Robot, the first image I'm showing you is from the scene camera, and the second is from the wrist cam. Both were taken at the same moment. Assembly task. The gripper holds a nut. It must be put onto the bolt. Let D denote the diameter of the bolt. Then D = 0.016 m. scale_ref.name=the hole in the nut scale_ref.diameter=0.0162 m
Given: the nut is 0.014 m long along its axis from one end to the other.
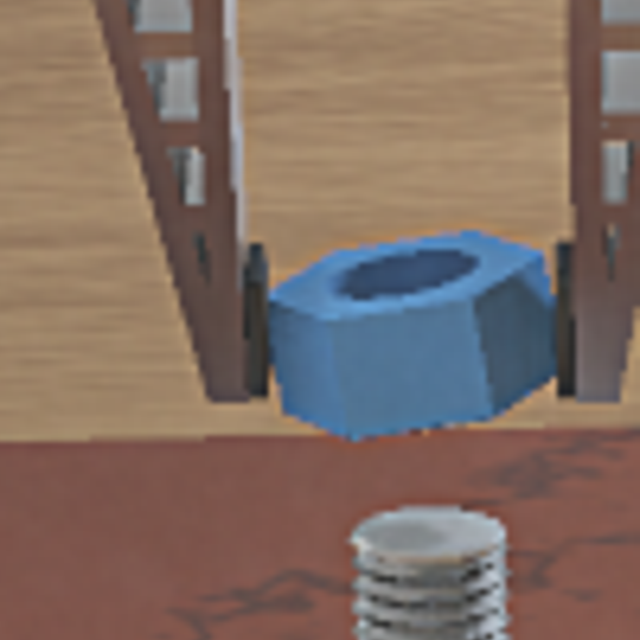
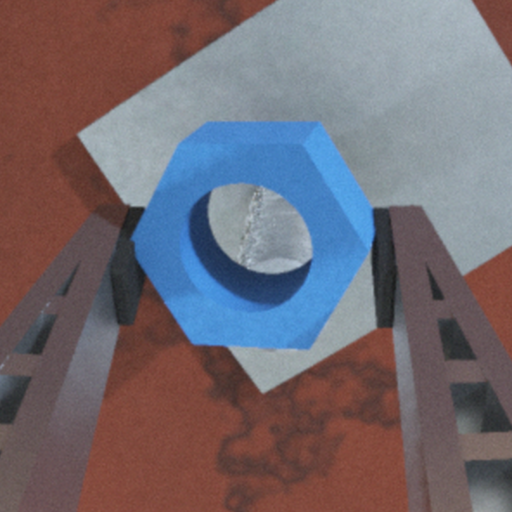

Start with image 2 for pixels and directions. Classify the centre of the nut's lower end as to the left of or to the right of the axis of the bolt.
left
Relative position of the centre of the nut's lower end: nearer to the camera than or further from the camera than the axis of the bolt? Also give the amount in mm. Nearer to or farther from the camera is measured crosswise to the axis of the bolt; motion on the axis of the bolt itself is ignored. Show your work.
Image 2: leading end at [267, 215], bolt at [279, 308]
Image 1: leading end at [423, 394], bolt at [428, 530]
Let g be the gap along the axis, d the offset away from image 2's camera, and s the offset to the right in image 2
s ≈ -3.4 mm
In image 2 it looks -12.0 mm out along the axis: 0.38 g + 0.92 d + 0.03 s = -12.0
In image 1 it looks 14.5 mm out along the axis: 0.95 g - 0.31 d - 0.06 s = 14.5
Solving: g = 9.5 mm, d = -16.9 mm
Final answer: 16.9 mm nearer
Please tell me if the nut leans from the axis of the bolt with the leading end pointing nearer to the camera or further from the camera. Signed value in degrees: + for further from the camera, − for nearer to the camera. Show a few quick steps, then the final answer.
Leading end at [267, 215]
10 mm back along its center line: [251, 239]
If it were straight, that would be at [263, 239]
The difference has a component of 2.1 px further from the camera
At about 7.74 px/mm, that's 2.1 / 7.74 = 0.3 mm
Its back end leans asin(0.3 / 10) = 2° that way, so its leading end points nearer to the camera
Final answer: -2
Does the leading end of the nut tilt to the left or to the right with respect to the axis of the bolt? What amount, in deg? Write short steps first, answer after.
Leading end at [267, 215]
10 mm back along its center line: [251, 239]
If it were straight, that would be at [263, 239]
The difference has a component of 11.6 px to the left
At about 8.17 px/mm, that's 11.6 / 8.17 = 1.4 mm
Its back end leans asin(1.4 / 10) = 8° that way, so its leading end points to the right
Final answer: 8° right
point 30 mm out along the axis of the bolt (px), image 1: [421, 256]
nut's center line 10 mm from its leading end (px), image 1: [407, 306]
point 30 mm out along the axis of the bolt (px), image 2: [268, 405]
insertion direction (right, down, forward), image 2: [0.00, -0.18, 0.98]
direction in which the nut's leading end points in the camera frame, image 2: [0.15, -0.18, 0.97]
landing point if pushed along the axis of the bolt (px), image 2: [271, 196]
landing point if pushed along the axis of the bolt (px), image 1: [426, 478]
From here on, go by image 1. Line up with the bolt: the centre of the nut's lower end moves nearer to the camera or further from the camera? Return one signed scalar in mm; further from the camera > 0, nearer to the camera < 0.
-17.2
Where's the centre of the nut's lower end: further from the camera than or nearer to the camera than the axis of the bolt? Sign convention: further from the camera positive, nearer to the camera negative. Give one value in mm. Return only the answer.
17.2
